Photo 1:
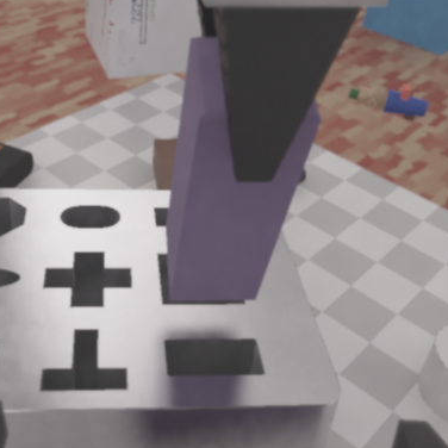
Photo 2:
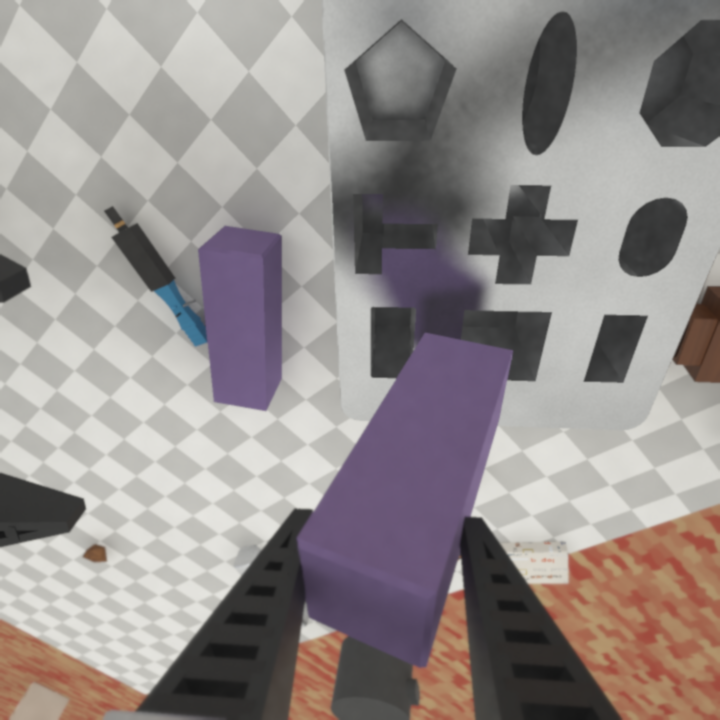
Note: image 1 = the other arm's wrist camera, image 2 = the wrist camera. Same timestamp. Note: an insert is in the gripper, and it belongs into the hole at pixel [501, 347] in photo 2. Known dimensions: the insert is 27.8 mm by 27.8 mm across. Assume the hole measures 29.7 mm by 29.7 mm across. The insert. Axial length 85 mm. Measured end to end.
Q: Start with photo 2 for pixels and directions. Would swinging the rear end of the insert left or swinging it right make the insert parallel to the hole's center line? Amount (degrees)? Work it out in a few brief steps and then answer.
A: Tip at [463, 375]
50 mm back along its center line: [417, 482]
If it were straight, that would be at [485, 494]
The difference has a component of 63.5 px left
At about 4.01 px/mm, that's 63.5 / 4.01 = 15.8 mm
Its rear end leans asin(15.8 / 50) = 18° that way, so its tip points right
Answer: Right, 18°
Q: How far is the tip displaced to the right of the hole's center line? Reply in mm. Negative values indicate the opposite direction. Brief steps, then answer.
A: Tip at [463, 375], hole at [501, 347]
Gap along the axis ≈ 18.0 mm
Pushed straight in, it lands at [458, 345]
Its miss has a component of 41.5 px left
Scale that way ≈ 2.85 px/mm
Offset = 41.5 / 2.85 = 14.6 mm
Answer: -14.6
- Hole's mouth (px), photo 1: [199, 277]
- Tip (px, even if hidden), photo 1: [208, 265]
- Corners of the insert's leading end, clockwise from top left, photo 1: [168, 234], [241, 234], [250, 298], [172, 299]
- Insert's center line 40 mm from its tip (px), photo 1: [225, 192]
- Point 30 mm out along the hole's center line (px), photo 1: [206, 210]
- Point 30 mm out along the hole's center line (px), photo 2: [518, 399]
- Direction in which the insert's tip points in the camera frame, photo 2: [0.40, -0.52, 0.75]
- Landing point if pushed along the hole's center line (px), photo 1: [203, 305]
